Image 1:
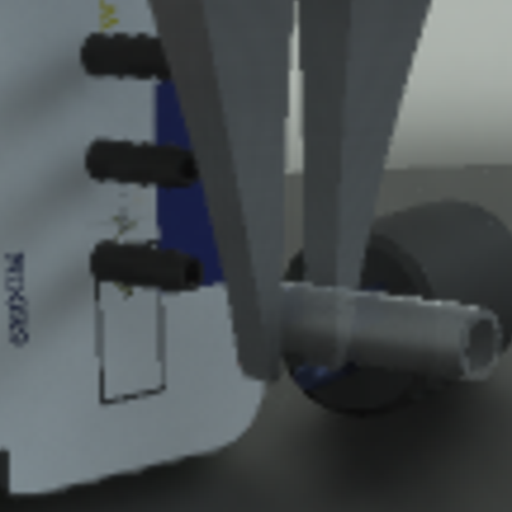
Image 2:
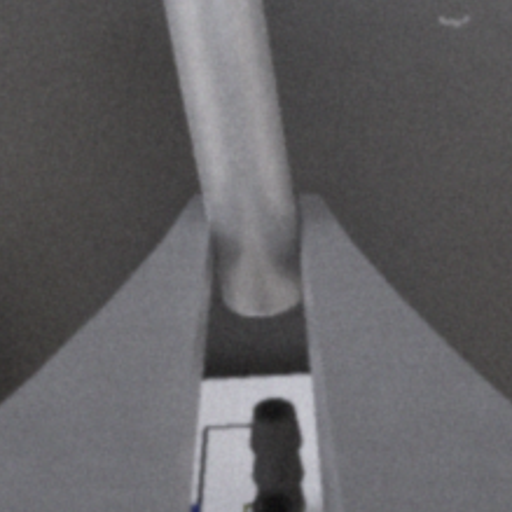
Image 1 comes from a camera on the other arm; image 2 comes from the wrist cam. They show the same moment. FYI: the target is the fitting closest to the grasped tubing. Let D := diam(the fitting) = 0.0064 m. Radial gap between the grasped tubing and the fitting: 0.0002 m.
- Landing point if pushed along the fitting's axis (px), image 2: (272, 389)
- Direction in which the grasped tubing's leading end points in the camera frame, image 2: [0.16, 0.91, 0.38]
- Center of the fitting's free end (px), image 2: (273, 410)
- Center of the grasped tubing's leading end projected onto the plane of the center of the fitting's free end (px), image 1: (193, 302)
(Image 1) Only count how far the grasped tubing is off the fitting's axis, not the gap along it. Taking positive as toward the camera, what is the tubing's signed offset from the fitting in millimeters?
-1.1 mm
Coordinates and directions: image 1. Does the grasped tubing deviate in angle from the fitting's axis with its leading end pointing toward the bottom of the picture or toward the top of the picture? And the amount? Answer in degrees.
Down, 1°
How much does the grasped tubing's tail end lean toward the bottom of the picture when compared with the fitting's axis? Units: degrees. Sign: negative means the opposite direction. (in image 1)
-1
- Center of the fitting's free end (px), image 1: (191, 274)
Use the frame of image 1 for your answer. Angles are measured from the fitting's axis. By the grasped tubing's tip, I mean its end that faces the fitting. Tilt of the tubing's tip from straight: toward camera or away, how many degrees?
Toward, 5°
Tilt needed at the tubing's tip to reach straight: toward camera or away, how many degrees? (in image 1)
Away, 5°
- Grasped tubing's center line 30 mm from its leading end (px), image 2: (219, 36)
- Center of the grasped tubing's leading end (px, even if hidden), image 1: (256, 312)
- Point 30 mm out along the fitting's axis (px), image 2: (257, 168)
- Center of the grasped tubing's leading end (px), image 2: (266, 294)
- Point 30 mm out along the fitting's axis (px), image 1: (345, 297)
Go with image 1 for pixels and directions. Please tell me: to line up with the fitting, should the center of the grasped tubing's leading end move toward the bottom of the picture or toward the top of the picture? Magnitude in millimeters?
Up, 3.9 mm
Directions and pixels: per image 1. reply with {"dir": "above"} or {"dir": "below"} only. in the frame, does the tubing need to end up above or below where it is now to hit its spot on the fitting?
{"dir": "above"}
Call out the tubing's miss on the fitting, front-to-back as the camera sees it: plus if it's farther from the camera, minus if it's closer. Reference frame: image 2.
+4.0 mm
